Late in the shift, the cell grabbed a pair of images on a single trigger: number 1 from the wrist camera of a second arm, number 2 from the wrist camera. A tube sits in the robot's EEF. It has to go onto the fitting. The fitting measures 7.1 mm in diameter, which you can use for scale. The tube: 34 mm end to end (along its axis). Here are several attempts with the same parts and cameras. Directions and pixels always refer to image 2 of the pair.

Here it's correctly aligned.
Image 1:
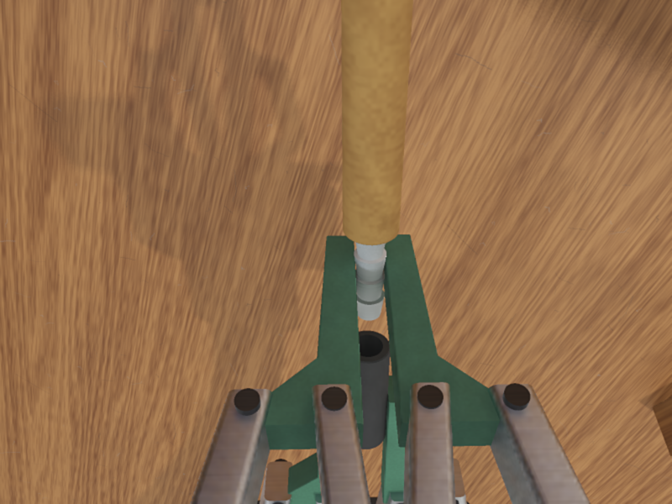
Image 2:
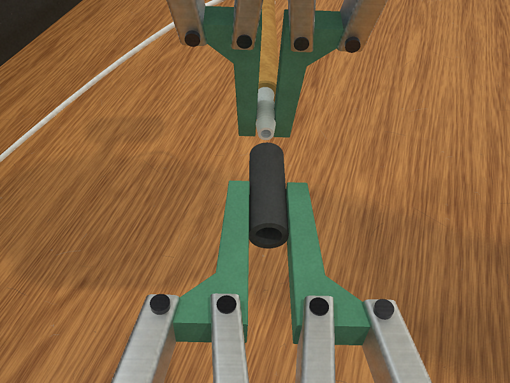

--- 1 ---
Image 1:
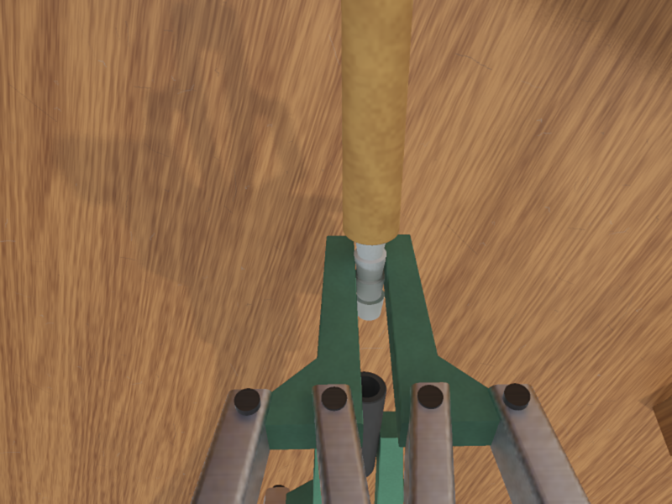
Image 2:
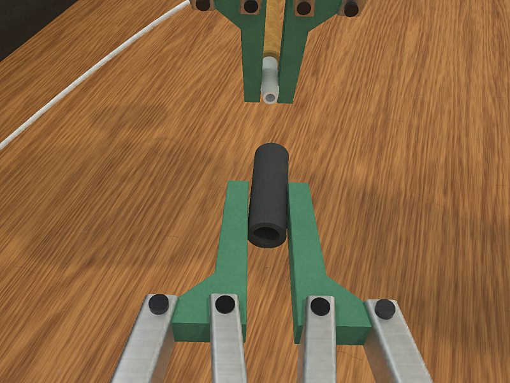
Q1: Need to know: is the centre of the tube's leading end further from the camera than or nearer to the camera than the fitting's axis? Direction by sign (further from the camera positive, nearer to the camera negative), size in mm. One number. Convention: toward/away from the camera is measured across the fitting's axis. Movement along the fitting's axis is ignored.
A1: +2.5
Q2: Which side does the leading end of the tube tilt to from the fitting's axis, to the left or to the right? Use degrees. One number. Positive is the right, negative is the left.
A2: +4

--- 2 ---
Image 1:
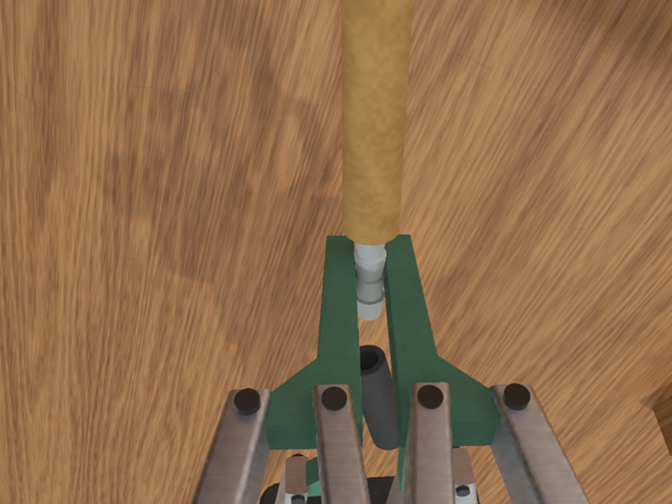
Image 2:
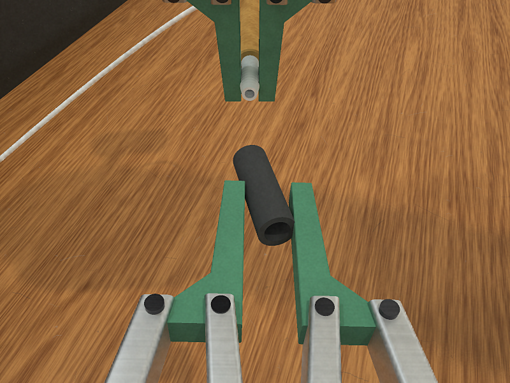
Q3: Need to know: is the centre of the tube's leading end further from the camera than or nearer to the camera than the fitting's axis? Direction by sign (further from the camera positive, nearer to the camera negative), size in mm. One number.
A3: +9.1
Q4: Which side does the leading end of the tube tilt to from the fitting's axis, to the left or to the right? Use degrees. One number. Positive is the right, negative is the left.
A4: -14

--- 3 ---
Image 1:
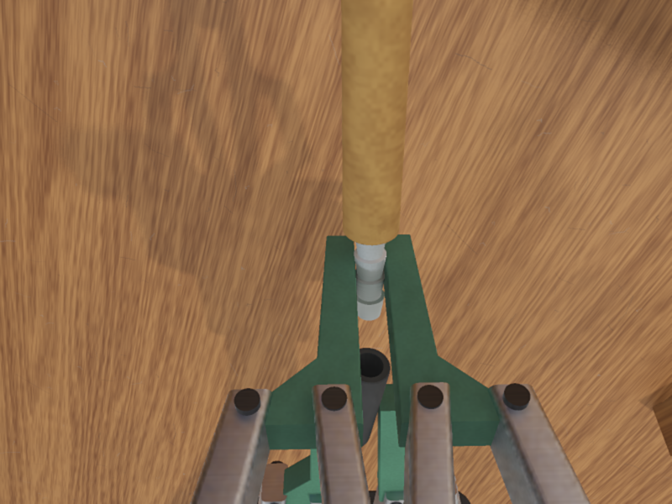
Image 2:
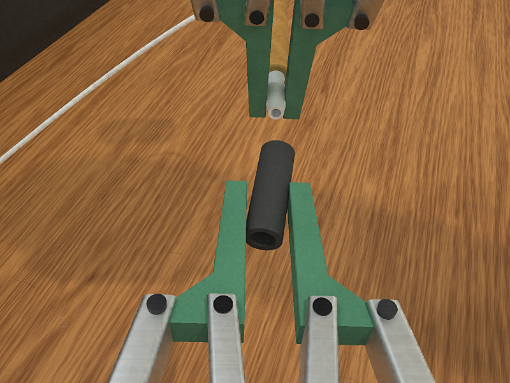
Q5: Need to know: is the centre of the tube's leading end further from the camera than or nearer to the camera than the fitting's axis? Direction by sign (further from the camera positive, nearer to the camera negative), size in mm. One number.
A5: +1.7
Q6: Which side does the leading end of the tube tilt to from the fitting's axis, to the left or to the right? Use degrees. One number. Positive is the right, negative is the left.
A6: +8

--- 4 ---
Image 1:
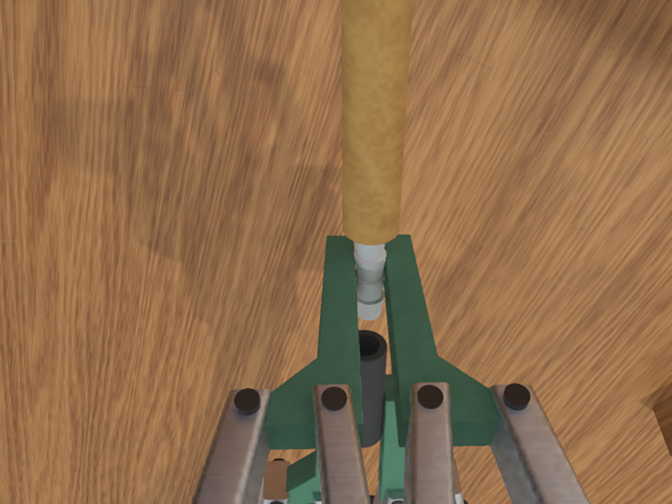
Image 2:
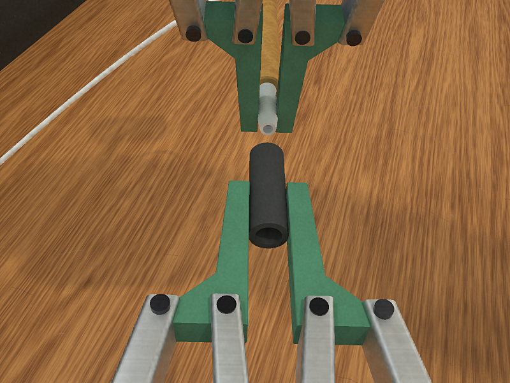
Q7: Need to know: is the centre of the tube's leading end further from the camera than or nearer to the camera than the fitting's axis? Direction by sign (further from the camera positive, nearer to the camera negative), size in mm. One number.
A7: +1.2
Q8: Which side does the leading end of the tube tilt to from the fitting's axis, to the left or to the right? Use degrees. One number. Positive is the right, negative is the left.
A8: 0
